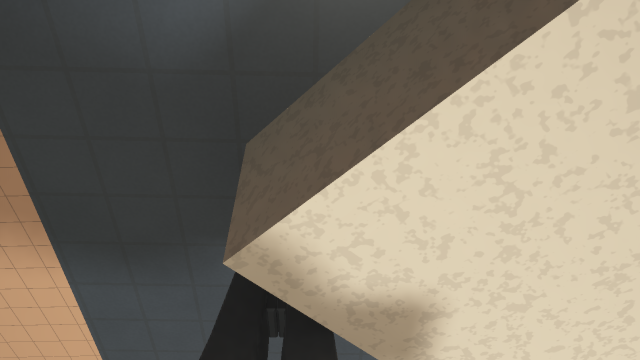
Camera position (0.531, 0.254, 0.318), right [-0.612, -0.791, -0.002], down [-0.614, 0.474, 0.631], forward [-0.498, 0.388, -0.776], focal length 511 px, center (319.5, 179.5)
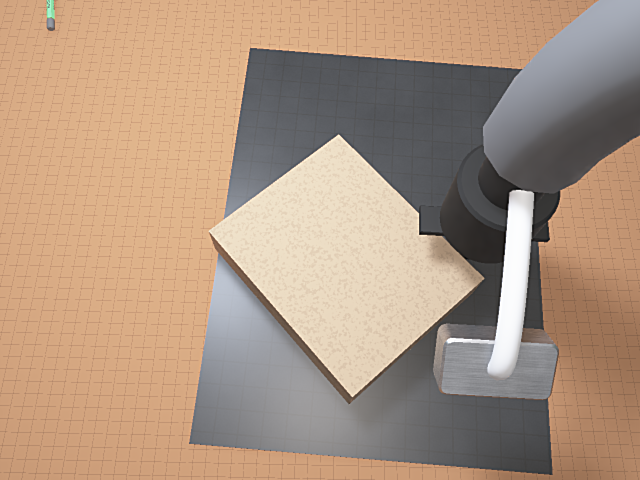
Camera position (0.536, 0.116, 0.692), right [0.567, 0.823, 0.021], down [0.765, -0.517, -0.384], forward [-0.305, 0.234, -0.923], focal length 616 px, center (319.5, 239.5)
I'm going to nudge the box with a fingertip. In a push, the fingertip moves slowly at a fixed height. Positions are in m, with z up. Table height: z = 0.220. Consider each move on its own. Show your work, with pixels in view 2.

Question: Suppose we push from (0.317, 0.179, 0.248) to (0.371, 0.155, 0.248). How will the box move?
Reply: Center of mass: (343, 262)
Path: (218, 202) to (227, 272)
Looking along the push, its line passes 0.090 m right of the center of mass.
Pushing on the right turns it counterclockwise.
Answer: It slides, and turns counterclockwise by about 20° (seen from above).

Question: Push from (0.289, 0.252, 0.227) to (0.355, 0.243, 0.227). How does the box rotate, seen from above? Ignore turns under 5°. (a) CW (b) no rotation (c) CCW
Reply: Center of mass: (343, 262)
Path: (277, 147) to (310, 208)
The line of the push goes through the center of mass.
That leaves almost no lever to turn it.
Answer: b

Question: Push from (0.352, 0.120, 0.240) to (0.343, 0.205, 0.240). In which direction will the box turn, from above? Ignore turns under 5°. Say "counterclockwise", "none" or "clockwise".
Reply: Center of mass: (343, 262)
Path: (177, 279) to (263, 214)
Looking along the push, its line passes 0.072 m left of the center of mass.
Pushing on the left turns it clockwise.
Answer: clockwise

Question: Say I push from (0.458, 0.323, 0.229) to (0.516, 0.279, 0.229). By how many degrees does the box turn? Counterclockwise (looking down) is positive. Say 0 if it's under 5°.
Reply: Center of mass: (343, 262)
Path: (464, 253) to (467, 341)
Looking along the push, its line passes 0.098 m left of the center of mass.
Pushing on the left turns it clockwise.
Answer: -21
